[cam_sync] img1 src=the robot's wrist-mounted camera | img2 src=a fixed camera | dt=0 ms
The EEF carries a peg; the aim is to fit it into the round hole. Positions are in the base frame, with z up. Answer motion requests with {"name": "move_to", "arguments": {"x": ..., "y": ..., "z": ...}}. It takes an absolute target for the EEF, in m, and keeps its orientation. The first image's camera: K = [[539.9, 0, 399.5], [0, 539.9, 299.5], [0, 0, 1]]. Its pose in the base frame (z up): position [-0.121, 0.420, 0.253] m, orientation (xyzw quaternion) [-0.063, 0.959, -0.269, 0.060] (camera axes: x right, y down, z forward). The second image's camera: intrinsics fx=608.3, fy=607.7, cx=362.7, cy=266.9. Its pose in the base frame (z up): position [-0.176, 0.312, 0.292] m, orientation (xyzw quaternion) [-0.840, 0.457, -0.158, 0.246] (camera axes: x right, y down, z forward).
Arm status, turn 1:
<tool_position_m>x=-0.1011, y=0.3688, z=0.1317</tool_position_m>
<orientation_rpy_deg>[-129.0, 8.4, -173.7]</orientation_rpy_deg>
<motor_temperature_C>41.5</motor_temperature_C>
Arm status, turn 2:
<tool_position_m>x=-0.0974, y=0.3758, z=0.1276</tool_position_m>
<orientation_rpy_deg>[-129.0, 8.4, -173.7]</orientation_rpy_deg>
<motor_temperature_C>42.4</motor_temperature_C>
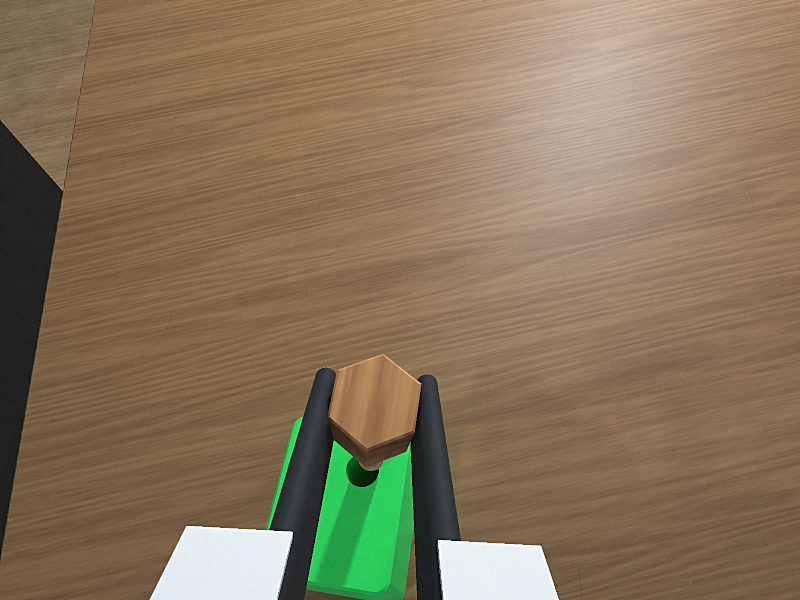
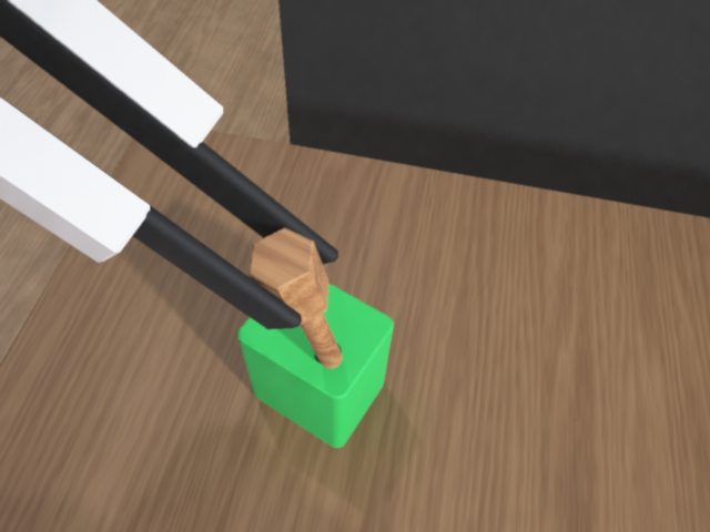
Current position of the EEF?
x=-0.0974, y=0.3758, z=0.1276

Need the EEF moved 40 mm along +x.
{"name": "move_to", "arguments": {"x": -0.0574, "y": 0.3758, "z": 0.1276}}

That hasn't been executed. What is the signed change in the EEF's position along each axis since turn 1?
x=0.0037, y=0.0070, z=-0.0041

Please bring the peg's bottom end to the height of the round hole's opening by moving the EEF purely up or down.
{"name": "move_to", "arguments": {"x": -0.0974, "y": 0.3758, "z": 0.1240}}
